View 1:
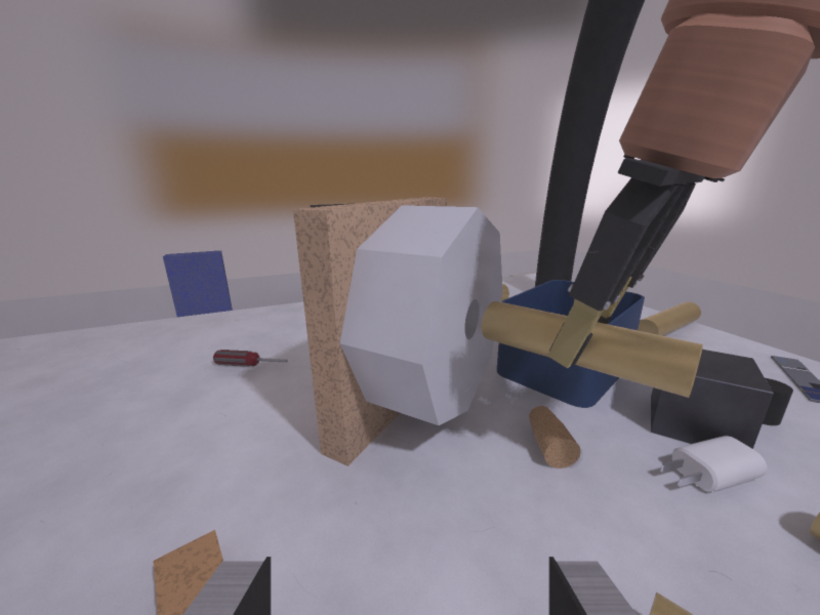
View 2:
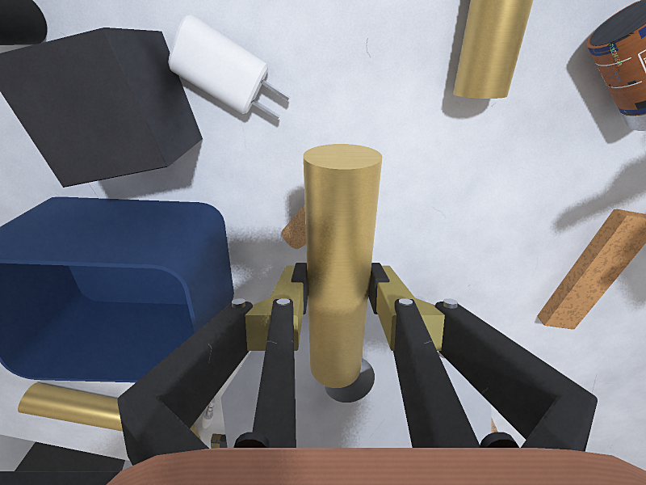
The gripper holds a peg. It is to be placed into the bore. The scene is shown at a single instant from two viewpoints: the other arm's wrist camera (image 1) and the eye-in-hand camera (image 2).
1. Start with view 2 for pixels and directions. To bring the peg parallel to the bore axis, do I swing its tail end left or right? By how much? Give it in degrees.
13 deg left
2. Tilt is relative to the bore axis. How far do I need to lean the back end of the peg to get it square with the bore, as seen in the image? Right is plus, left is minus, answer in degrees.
-13°
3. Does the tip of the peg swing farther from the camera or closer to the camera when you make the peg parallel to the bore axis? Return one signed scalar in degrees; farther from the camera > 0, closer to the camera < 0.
-4
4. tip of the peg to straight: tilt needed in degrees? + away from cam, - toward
-4°
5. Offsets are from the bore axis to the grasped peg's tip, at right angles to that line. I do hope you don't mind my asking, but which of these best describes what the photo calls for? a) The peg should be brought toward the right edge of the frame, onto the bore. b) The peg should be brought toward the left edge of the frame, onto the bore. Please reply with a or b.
a
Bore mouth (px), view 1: (472, 319)
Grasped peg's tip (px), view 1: (491, 320)
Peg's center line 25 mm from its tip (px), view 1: (523, 328)
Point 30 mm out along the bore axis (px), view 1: (512, 326)
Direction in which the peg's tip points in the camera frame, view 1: [-0.73, -0.20, 0.65]
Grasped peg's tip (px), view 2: (335, 364)
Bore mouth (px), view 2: (348, 377)
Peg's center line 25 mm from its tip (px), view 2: (336, 335)
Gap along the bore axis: 13.6 mm
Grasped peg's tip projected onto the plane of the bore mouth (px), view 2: (340, 379)
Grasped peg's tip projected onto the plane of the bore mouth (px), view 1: (474, 317)
